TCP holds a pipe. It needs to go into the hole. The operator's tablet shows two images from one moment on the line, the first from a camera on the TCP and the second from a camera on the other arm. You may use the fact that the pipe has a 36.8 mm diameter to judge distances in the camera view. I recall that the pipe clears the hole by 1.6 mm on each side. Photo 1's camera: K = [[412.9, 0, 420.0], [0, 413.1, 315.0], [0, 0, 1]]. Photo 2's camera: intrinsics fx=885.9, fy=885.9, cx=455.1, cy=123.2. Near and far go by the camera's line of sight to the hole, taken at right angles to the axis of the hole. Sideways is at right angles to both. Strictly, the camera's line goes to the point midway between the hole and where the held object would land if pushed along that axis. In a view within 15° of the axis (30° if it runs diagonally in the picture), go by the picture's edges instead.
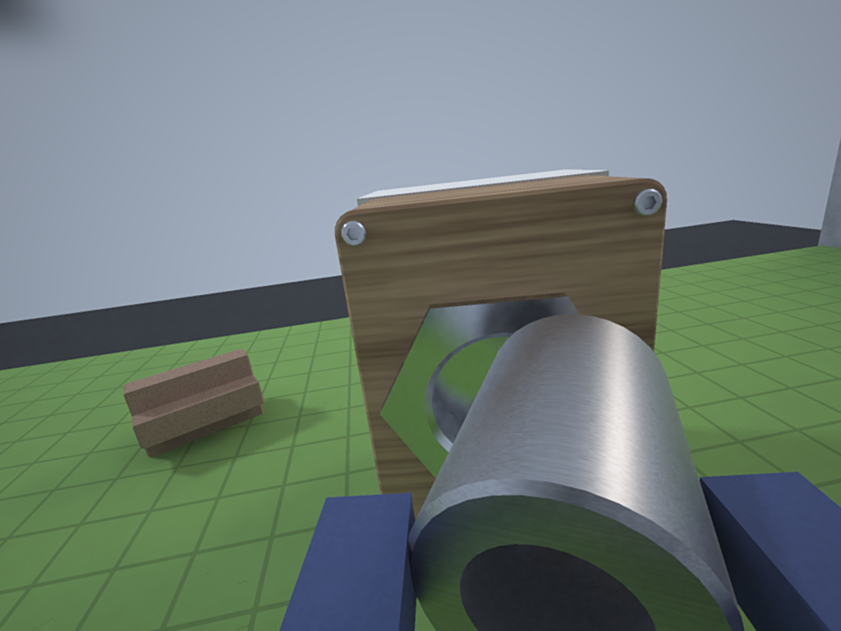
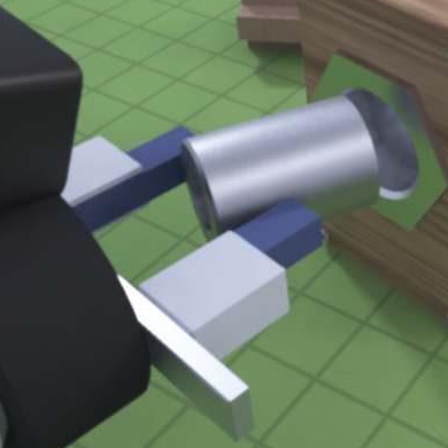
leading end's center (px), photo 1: (573, 393)
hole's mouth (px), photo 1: (503, 405)
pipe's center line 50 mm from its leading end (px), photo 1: (551, 614)
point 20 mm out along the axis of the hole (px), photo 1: (515, 451)
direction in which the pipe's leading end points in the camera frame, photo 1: [0.37, -0.35, 0.86]
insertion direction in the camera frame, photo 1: [0.04, -0.34, 0.94]
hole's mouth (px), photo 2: (373, 144)
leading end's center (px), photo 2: (354, 150)
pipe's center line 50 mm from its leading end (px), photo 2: (200, 198)
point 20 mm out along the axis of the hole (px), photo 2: (331, 170)
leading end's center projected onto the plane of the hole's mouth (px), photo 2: (398, 124)
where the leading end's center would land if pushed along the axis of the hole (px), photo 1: (549, 353)
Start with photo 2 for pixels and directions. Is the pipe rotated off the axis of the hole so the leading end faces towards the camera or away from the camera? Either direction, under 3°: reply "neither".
towards
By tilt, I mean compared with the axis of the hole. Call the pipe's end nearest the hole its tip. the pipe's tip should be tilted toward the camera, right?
no
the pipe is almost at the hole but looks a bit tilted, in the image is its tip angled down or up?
its tip is angled down.
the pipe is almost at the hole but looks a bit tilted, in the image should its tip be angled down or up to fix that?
its tip should be angled up.
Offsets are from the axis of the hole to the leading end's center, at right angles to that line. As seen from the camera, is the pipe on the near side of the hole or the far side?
near
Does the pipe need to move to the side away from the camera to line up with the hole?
Yes
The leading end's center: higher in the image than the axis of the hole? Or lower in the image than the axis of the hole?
higher
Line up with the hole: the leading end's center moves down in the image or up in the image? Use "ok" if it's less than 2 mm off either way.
ok
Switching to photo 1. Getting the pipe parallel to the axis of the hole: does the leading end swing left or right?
left
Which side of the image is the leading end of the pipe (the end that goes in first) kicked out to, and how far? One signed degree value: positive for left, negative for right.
-18°
